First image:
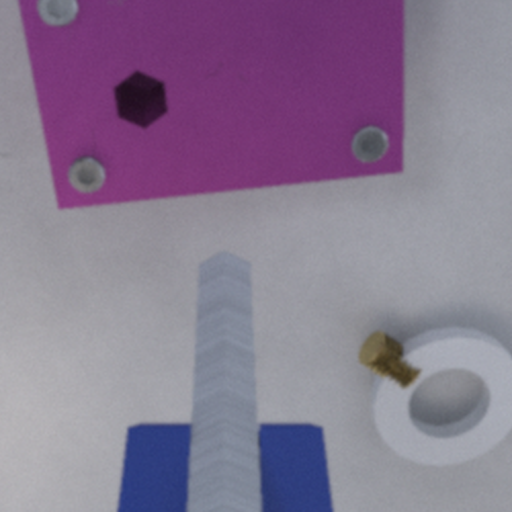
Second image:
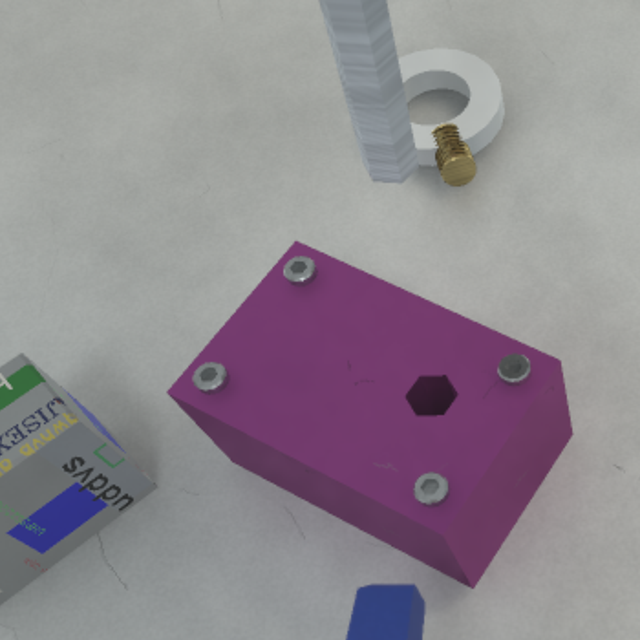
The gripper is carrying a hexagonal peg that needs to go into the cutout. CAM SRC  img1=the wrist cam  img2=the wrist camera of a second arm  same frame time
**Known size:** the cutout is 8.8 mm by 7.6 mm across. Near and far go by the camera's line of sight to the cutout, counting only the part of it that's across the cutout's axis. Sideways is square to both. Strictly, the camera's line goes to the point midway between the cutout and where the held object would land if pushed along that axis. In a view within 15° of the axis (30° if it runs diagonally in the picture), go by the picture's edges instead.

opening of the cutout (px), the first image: (140, 100)
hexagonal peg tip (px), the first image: (225, 275)
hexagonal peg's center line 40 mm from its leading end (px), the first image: (225, 471)
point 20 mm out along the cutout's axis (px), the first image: (137, 140)
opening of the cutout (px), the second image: (431, 395)
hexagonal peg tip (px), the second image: (391, 165)
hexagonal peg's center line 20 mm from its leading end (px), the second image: (359, 29)
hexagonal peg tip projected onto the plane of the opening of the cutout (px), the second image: (438, 299)
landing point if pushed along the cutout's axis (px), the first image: (215, 198)
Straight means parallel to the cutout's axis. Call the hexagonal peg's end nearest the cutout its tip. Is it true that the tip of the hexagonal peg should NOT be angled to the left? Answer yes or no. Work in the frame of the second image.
yes
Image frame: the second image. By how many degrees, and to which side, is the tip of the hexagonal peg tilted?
5° to the left
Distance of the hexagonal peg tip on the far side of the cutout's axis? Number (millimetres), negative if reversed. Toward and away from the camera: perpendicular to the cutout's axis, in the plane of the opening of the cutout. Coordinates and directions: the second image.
17.9
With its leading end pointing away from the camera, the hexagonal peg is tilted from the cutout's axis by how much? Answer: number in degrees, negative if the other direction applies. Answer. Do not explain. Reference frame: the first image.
-4
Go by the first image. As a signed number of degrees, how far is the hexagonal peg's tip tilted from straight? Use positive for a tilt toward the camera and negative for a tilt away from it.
+4°
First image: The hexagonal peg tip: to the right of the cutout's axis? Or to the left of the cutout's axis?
right
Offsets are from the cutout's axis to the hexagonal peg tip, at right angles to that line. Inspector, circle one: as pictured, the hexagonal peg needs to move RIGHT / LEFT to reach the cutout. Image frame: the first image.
Left
